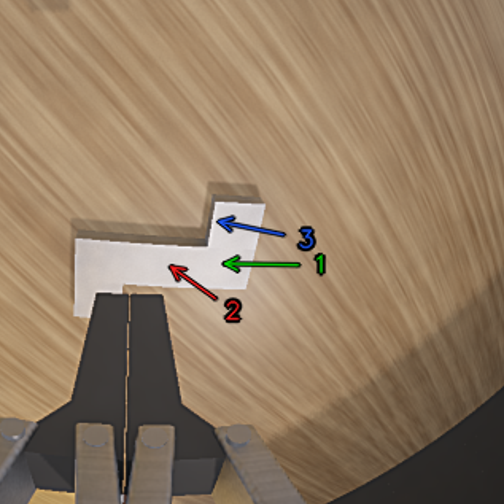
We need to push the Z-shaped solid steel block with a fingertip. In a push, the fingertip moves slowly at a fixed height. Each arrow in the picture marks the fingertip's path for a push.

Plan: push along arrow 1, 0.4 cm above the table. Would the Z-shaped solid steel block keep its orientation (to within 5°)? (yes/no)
yes
